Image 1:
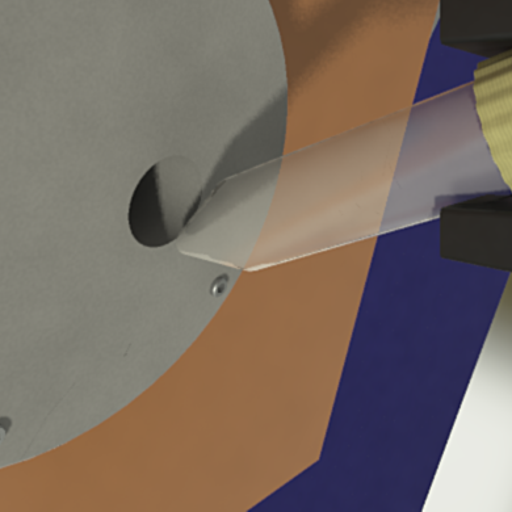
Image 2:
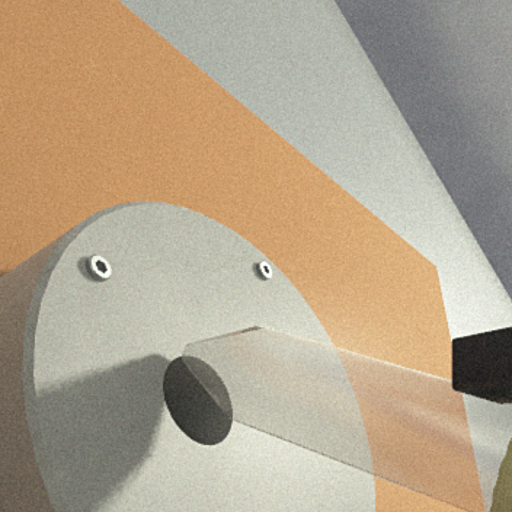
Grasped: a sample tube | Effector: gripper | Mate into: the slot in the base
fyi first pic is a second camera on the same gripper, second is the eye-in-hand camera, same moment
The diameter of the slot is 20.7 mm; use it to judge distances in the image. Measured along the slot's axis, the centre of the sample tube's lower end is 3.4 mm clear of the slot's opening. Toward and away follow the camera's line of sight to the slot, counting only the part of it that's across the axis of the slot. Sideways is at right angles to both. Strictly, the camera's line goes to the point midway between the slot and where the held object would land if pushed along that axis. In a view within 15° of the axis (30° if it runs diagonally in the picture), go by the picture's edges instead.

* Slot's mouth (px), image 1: [167, 201]
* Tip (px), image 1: [184, 242]
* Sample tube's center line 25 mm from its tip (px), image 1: [270, 213]
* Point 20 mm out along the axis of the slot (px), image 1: [237, 230]
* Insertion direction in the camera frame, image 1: [-0.85, -0.24, 0.48]
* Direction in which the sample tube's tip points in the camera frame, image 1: [-0.82, 0.32, 0.47]
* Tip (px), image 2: [190, 354]
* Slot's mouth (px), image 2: [199, 400]
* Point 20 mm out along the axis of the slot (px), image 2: [269, 371]
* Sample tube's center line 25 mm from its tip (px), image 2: [279, 384]
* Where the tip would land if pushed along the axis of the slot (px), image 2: [179, 359]
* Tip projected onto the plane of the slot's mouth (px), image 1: [173, 237]

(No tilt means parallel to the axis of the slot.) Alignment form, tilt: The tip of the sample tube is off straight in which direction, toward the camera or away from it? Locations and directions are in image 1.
The tip is off straight by 15° away from the camera.

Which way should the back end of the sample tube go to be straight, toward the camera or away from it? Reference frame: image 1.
Away from the camera, by 15°.

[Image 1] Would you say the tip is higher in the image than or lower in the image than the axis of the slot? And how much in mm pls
7 mm lower

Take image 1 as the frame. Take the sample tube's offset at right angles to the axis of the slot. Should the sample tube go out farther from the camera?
No

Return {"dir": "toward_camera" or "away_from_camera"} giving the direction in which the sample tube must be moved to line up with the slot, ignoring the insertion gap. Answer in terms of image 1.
{"dir": "toward_camera"}

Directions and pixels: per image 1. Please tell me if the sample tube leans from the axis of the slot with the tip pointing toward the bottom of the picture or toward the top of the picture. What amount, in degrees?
29° down

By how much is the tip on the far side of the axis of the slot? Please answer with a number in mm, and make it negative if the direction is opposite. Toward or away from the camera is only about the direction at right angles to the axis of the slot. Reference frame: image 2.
0
